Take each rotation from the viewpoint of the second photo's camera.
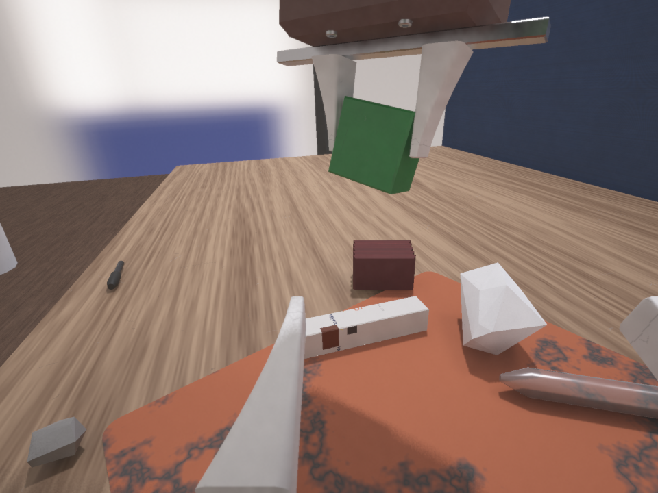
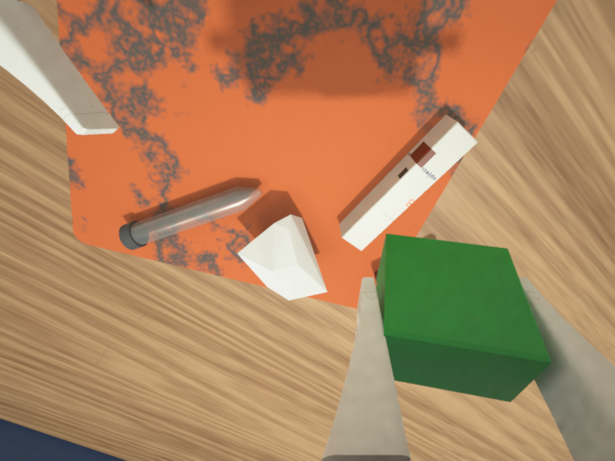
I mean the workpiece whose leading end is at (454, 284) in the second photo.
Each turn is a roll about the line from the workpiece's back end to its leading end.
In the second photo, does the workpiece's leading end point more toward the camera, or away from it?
Toward
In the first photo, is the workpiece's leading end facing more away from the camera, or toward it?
Toward
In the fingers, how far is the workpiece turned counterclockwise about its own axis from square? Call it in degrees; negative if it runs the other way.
-11
